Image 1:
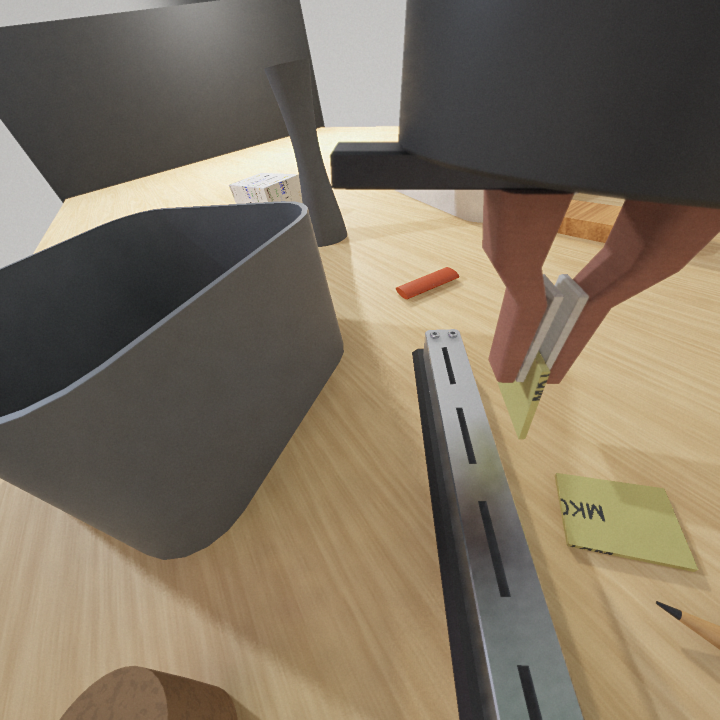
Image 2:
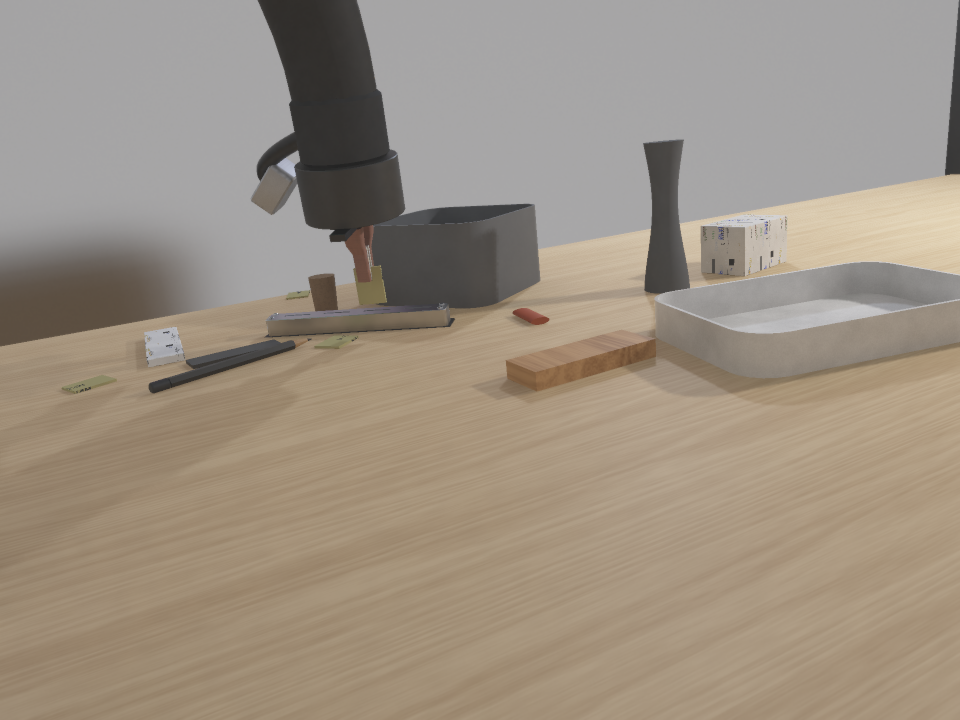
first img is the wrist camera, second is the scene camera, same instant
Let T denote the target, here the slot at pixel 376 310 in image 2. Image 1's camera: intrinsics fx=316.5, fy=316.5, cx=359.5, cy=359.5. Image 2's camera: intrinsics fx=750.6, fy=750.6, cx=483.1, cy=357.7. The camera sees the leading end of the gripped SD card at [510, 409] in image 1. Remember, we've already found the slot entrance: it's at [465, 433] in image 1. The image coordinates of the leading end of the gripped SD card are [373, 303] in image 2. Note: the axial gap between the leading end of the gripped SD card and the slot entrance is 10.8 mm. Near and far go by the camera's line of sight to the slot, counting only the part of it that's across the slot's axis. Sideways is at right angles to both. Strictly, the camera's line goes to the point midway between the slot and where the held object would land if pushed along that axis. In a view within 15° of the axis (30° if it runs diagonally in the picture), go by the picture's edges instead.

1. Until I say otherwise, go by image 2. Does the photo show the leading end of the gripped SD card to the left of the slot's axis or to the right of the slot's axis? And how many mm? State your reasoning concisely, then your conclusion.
Leading end at [373, 303], slot at [376, 310]
Gap along the axis ≈ 10.8 mm
Pushed straight in, it lands at [375, 315]
Its miss has a component of 2.5 px left
Scale that way ≈ 1.15 px/mm
Offset = 2.5 / 1.15 = 2.2 mm
Answer: left, 2.2 mm
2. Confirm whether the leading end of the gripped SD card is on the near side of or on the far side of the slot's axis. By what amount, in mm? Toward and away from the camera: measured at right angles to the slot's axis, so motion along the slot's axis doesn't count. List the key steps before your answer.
Image 2: leading end at [373, 303], slot at [376, 310]
Image 1: leading end at [510, 409], slot at [465, 433]
Let g be the gap along the axis, d the offset away from image 2's camera, and s the offset to the right in image 2
s ≈ -2.2 mm
In image 2 it looks 6.0 mm out along the axis: 0.95 g + 0.3 d = 6.0
In image 1 it looks 12.2 mm across the axis (right is positive): -0.75 d - 0.66 s = 12.2
Solving: g = 10.8 mm, d = -14.3 mm
Answer: near side, 14.3 mm
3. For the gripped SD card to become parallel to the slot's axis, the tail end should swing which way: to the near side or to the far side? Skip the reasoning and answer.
near side
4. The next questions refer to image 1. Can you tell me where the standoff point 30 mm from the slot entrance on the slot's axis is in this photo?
[480, 376]
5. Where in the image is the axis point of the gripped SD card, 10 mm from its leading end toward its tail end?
[515, 391]
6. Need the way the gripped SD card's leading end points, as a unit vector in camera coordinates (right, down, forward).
[0.16, 0.71, 0.69]
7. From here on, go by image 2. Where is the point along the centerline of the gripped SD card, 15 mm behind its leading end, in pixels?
[370, 286]
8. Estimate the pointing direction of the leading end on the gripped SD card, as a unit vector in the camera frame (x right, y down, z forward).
[0.13, 0.95, 0.29]
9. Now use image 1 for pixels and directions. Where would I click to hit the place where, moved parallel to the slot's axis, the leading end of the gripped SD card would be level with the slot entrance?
[503, 427]
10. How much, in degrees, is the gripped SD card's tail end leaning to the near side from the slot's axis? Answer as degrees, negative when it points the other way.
4
